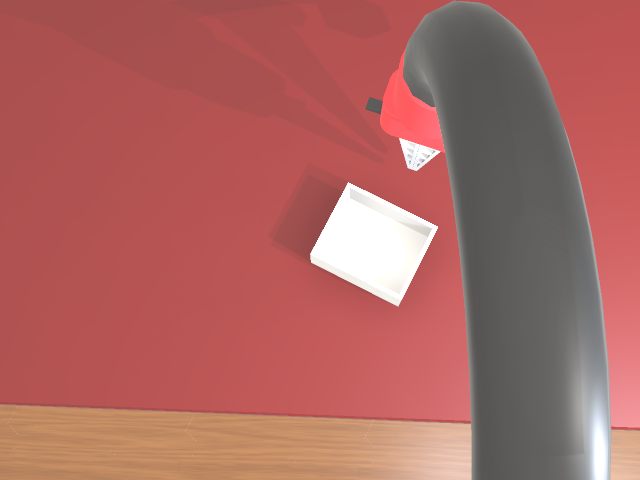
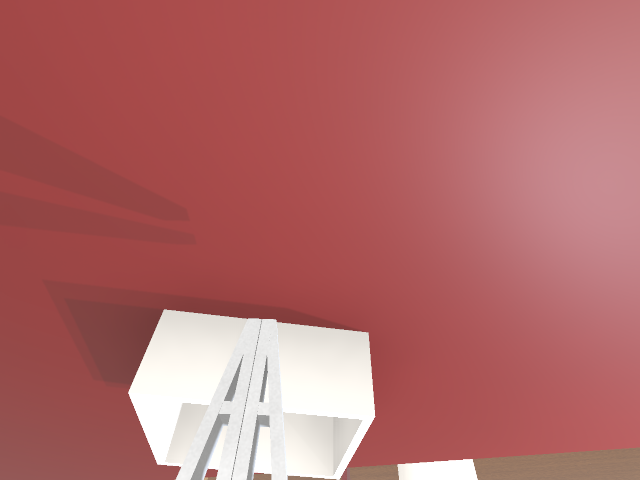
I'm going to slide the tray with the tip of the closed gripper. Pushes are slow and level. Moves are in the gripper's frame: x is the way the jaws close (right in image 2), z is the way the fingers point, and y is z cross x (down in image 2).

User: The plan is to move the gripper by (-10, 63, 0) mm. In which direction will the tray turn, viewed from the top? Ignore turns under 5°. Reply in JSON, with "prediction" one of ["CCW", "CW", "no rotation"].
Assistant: {"prediction": "no rotation"}

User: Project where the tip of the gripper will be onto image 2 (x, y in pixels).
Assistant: (254, 410)

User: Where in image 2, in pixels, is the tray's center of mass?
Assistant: (260, 391)
